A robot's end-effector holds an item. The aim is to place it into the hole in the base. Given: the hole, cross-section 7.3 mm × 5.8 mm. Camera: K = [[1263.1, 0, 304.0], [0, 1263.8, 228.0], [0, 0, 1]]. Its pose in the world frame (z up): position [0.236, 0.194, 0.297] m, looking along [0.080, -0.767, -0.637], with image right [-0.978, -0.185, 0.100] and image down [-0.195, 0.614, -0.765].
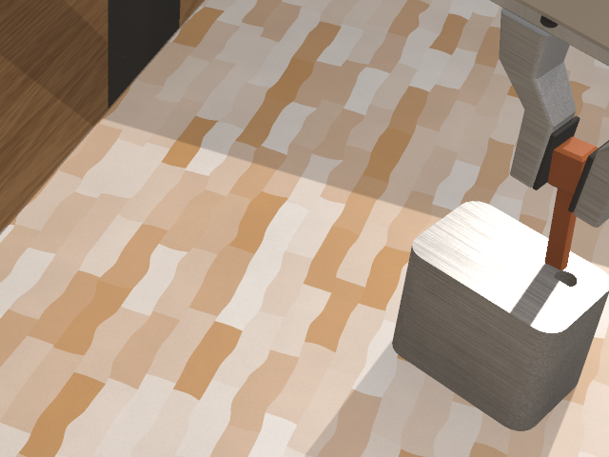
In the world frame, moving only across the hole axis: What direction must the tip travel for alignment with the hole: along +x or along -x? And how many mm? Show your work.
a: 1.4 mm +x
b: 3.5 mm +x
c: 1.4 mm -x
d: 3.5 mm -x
Move right ≈ 4.2 mm, along [-0.99, 0.16, 0.00]
Move farther from the camera ≈ -4.3 mm, along [-0.16, -0.99, 0.00]
x: 4.2 × -0.99 + -4.3 × -0.16 = -3.5 mm
Answer: d
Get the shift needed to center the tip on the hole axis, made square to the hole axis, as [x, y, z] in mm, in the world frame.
[-3.5, 4.9, 0.0]
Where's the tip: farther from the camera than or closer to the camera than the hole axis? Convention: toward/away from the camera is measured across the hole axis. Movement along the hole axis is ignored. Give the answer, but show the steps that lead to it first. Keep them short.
Tip at [555, 263], hole at [565, 279]
Gap along the axis ≈ 1.4 mm
Pushed straight in, it lands at [555, 266]
Its miss has a component of 8.6 px farther from the camera
Scale that way ≈ 2.02 px/mm
Offset = 8.6 / 2.02 = 4.3 mm
Answer: Farther
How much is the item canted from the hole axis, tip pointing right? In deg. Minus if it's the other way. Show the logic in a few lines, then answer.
Tip at [555, 263]
30 mm back along its center line: [570, 184]
If it were straight, that would be at [578, 188]
The difference has a component of 9.4 px left
At about 3.42 px/mm, that's 9.4 / 3.42 = 2.7 mm
Its top leans asin(2.7 / 30) = 5° that way, so its tip points right
Answer: 5
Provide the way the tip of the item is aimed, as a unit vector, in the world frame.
[-0.08, 0.05, -1.00]
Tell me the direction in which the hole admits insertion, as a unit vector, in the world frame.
[0.00, 0.00, -1.00]
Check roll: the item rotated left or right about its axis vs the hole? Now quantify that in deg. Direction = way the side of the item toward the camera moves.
0 degrees
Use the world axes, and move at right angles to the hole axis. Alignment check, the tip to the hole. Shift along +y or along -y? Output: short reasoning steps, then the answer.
Move right ≈ 4.2 mm, along [-0.99, 0.16, 0.00]
Move farther from the camera ≈ -4.3 mm, along [-0.16, -0.99, 0.00]
y: 4.2 × 0.16 + -4.3 × -0.99 = 4.9 mm
Answer: +y
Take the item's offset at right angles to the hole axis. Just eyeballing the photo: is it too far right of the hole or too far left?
It's too far left.
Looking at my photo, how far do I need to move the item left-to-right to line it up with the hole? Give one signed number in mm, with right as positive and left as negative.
+4.2 mm
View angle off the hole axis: 51 degrees
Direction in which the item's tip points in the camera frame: [-0.03, 0.81, 0.59]
